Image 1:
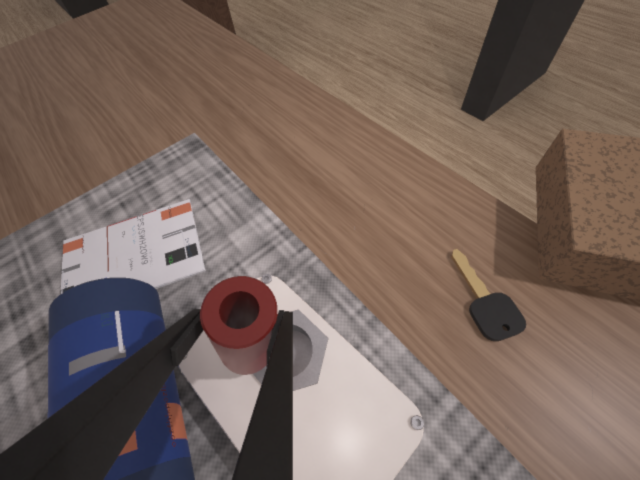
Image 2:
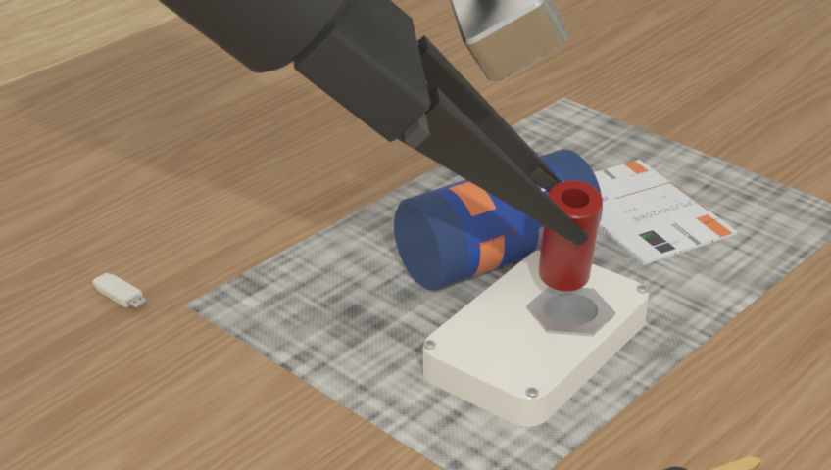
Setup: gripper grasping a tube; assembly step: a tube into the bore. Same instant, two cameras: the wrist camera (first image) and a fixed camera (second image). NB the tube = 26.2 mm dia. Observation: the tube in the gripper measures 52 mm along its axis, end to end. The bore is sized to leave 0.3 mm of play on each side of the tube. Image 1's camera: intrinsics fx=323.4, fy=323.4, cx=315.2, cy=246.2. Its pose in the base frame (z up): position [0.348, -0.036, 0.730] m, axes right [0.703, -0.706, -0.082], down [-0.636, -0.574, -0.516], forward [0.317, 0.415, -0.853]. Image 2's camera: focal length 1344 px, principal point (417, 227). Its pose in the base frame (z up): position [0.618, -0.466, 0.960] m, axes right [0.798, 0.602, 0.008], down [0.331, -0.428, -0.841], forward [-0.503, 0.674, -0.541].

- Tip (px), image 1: (247, 345)
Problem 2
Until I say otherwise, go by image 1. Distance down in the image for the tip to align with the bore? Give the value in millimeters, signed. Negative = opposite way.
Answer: -0.1
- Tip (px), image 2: (564, 272)
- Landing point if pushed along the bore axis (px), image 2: (562, 289)
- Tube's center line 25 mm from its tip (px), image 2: (569, 237)
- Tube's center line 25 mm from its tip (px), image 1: (244, 331)
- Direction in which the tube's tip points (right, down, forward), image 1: [-0.13, 0.51, 0.85]
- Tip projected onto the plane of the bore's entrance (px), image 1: (252, 351)
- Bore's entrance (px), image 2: (570, 308)
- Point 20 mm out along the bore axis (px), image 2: (573, 275)
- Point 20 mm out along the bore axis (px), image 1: (279, 339)
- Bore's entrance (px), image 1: (286, 350)
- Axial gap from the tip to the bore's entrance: 10.3 mm
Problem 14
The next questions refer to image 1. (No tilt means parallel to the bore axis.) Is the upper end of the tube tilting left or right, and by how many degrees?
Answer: Right, 12 degrees
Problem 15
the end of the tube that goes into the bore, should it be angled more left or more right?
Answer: right
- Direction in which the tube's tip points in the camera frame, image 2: [-0.03, 0.71, 0.70]
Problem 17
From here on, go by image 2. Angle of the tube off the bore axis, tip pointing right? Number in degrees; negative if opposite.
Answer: -3
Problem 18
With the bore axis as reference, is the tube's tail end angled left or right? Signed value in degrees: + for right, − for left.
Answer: 3
